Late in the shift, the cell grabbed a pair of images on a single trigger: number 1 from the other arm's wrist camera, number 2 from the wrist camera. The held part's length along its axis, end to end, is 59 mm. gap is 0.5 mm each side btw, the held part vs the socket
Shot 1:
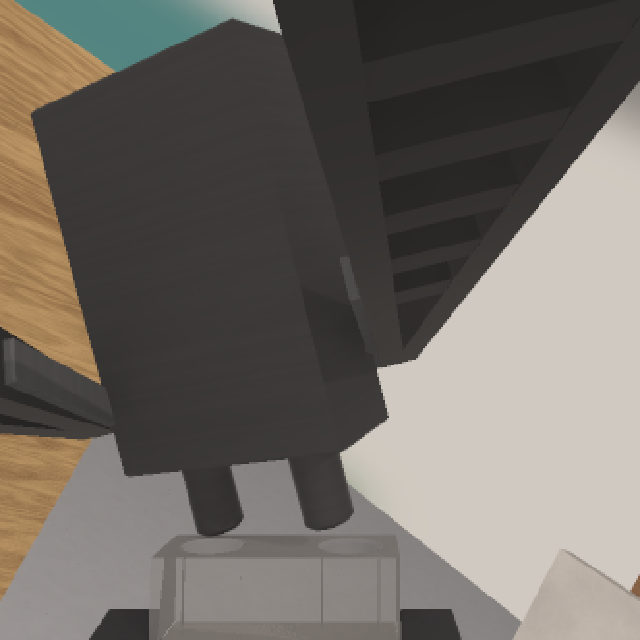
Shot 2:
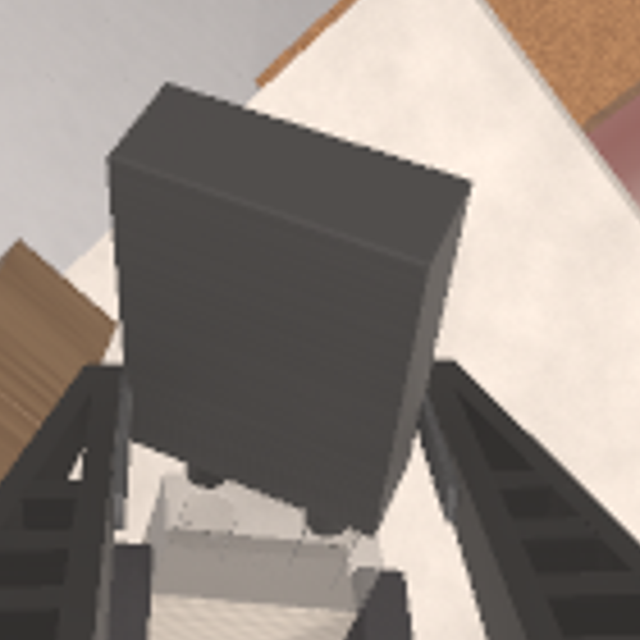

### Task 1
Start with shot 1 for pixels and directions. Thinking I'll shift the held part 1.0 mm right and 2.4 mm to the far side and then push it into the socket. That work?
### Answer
No. That move goes the wrong way. Tilt the held part's tail end 15 degrees right and 6 degrees to the far side, pivoting on its tip. Roll it 28 degrees counterclockwise, as seen from its tail end. Move the held part 1.0 mm right and 2.4 mm to the near side. Then guide it straight in.
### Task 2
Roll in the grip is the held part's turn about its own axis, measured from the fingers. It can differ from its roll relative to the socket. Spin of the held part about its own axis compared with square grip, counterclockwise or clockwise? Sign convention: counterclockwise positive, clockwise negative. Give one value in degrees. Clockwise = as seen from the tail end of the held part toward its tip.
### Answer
-27
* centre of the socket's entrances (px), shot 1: x=281, y=545
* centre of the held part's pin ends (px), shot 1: x=273, y=524
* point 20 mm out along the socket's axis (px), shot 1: x=283, y=385
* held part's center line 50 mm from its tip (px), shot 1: x=177, y=146
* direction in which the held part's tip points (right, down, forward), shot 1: [0.24, 0.97, 0.04]
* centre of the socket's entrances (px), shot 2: x=273, y=518
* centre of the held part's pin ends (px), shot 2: x=267, y=494
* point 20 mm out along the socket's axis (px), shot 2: x=316, y=417
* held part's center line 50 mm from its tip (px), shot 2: x=284, y=233
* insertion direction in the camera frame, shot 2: [-0.26, 0.72, 0.65]
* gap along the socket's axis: 2.1 mm
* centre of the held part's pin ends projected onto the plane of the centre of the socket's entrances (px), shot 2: x=262, y=504
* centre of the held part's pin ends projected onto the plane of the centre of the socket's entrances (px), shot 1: x=273, y=541
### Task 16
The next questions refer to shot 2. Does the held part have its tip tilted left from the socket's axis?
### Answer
no
